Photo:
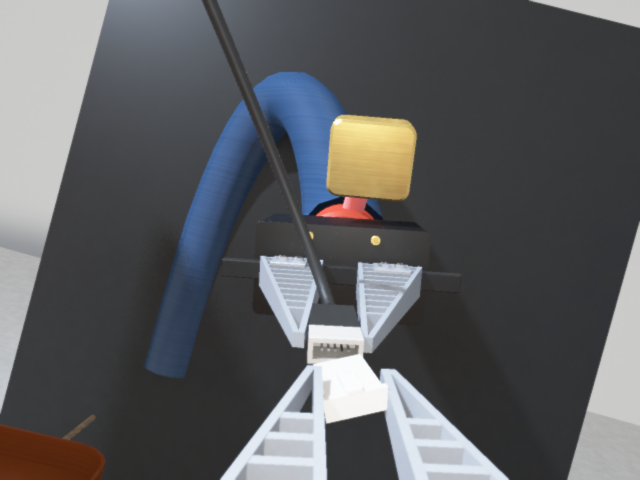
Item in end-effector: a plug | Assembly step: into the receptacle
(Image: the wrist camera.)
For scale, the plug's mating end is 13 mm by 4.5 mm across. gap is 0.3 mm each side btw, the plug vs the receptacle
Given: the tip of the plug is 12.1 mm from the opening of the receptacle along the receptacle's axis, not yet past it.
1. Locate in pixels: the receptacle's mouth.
[335, 351]
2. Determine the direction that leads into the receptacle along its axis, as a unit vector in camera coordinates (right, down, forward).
[-0.01, -0.14, 0.99]
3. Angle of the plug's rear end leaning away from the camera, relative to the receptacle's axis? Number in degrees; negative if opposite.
-5
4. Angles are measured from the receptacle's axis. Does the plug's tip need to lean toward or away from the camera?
It needs to lean toward the camera.
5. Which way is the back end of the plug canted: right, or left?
It's canted right.
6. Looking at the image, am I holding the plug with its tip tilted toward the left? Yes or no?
Yes
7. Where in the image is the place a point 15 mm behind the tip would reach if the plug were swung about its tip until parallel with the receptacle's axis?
[341, 390]
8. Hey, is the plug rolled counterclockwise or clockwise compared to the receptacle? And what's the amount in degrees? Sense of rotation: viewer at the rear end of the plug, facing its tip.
14° counterclockwise
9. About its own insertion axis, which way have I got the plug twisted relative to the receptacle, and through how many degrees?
Counterclockwise, through 14 degrees.
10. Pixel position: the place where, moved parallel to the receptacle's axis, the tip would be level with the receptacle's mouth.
[336, 351]
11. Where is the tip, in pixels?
[338, 367]
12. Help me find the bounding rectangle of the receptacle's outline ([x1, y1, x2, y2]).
[312, 342, 359, 361]
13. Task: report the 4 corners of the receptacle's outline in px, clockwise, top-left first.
[313, 342], [359, 344], [357, 361], [312, 359]
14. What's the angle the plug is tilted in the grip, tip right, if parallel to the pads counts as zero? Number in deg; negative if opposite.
-5
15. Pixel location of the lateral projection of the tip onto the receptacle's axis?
[337, 367]
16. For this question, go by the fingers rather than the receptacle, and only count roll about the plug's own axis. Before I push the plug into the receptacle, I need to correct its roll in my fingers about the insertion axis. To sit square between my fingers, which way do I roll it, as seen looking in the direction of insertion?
Clockwise
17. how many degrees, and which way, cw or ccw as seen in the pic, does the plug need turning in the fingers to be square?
14° cw
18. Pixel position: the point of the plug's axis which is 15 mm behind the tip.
[347, 384]
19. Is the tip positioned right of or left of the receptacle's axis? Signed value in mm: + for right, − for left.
0.2
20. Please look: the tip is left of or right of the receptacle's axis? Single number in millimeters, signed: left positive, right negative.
-0.2
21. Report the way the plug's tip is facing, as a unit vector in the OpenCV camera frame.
[-0.11, -0.04, 0.99]
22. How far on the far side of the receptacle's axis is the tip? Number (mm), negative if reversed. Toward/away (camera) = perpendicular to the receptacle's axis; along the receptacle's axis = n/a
-0.1
